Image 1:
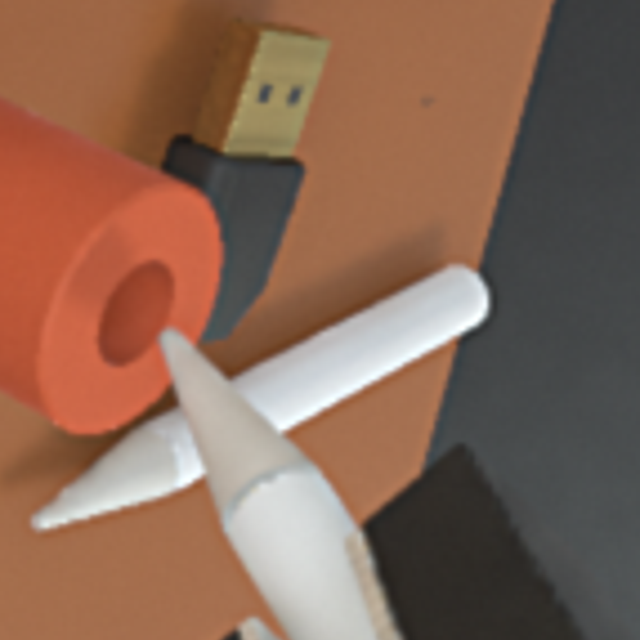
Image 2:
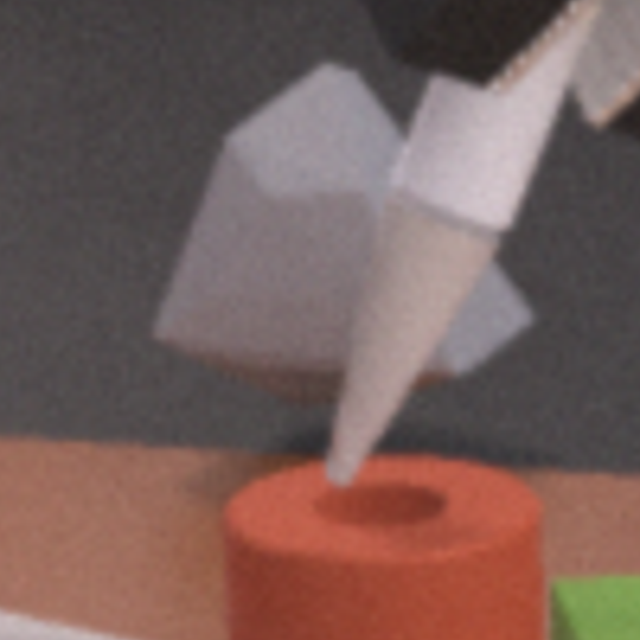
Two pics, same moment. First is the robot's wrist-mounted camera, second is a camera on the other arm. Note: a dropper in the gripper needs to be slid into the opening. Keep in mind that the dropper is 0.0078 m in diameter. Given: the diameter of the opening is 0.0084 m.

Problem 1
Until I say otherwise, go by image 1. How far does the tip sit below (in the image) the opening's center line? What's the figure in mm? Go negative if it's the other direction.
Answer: 0.3

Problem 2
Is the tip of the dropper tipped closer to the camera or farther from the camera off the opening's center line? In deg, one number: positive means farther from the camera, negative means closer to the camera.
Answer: 11.1

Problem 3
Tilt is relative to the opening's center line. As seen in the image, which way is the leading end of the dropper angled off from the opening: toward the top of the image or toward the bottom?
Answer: top

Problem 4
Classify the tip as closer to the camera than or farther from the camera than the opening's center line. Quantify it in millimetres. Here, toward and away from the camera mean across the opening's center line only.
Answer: farther, 4.5 mm

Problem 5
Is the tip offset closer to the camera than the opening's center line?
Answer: no
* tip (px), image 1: [168, 336]
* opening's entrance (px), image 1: [136, 314]
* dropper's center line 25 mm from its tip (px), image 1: [320, 578]
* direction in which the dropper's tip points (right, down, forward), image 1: [-0.36, -0.75, 0.56]
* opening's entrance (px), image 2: [381, 504]
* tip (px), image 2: [336, 480]
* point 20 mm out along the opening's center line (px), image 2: [372, 189]
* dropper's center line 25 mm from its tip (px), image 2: [487, 111]
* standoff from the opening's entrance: 0.5 mm
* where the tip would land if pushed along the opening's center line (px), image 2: [336, 487]
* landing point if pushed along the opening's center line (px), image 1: [163, 333]
